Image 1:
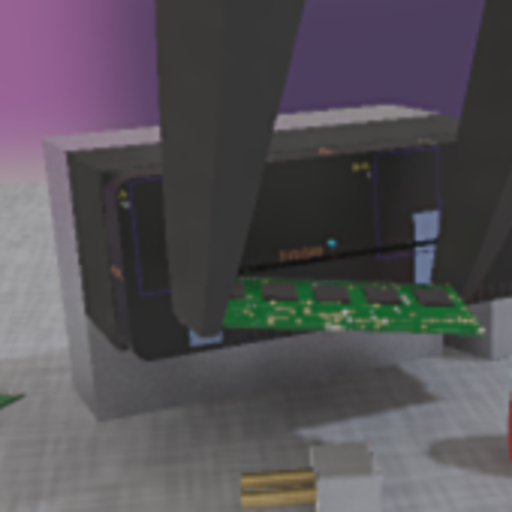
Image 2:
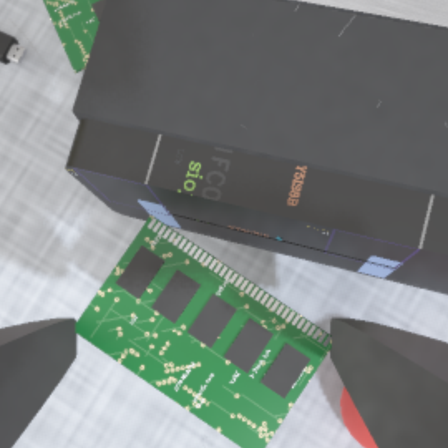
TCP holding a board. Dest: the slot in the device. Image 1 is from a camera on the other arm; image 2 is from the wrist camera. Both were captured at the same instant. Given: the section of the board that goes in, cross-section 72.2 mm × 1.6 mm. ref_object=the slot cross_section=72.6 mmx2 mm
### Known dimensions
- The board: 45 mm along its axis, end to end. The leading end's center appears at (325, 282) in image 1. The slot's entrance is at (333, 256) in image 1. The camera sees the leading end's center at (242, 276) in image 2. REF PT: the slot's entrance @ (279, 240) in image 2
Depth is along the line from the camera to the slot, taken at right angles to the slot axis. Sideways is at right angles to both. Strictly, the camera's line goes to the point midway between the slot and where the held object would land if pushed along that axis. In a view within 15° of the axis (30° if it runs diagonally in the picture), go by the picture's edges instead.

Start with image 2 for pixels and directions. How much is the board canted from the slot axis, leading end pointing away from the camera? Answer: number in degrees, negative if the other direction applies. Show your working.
If it were straight, the board would be seen about 83° from end-on
It's seen about 85° from end-on
Its tail end leans 85 - 83 = 2° further from the camera, so its leading end points nearer to the camera
Final answer: -2
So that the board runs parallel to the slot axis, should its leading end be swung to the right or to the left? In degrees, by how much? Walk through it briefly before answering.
Leading end at (242, 276)
30 mm back along its center line: (190, 353)
If it were straight, that would be at (218, 366)
The difference has a component of 30.5 px to the left
At about 3.13 px/mm, that's 30.5 / 3.13 = 9.7 mm
Its tail end leans asin(9.7 / 30) = 19° that way, so its leading end points to the right
Final answer: Left, 19°
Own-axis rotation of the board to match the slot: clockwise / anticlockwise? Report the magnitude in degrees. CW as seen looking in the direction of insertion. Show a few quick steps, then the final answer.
Across its leading end, its midline runs from (155, 217) to (332, 336)
Matched to the slot, that would run from (157, 219) to (334, 336)
So it's rolled about 6° clockwise
Final answer: Anticlockwise, 6°
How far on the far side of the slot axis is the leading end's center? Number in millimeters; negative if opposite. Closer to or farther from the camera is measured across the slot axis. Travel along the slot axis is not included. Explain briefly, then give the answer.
Image 2: leading end at (242, 276), slot at (279, 240)
Image 1: leading end at (325, 282), slot at (333, 256)
Let g be the gap along the axis, d the offset away from image 2's camera, and s the offset to the right in image 2
s ≈ -8.3 mm
In image 2 it looks 14.1 mm out along the axis: 0.98 g + 0.21 d + 0.01 s = 14.1
In image 1 it looks 7.5 mm across the axis (down is positive): 0.89 d - 0.45 s = 7.5
Solving: g = 13.6 mm, d = 4.2 mm
Final answer: 4.2
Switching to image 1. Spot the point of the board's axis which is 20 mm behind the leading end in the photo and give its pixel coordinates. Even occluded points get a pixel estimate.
(332, 301)
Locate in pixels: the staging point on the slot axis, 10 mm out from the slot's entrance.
(347, 263)
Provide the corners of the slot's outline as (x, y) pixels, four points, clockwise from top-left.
(220, 270), (436, 238), (436, 244), (221, 277)
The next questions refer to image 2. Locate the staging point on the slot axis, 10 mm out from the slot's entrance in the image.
(271, 270)
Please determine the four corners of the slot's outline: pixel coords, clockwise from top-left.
(173, 214), (391, 266), (389, 267), (175, 215)
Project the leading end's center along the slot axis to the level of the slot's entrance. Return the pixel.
(253, 236)
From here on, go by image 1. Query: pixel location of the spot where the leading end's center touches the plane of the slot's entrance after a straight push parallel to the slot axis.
(307, 272)
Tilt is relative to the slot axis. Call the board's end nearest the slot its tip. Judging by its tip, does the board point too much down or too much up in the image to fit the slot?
up
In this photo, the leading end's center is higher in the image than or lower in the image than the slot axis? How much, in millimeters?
Lower, 7.6 mm
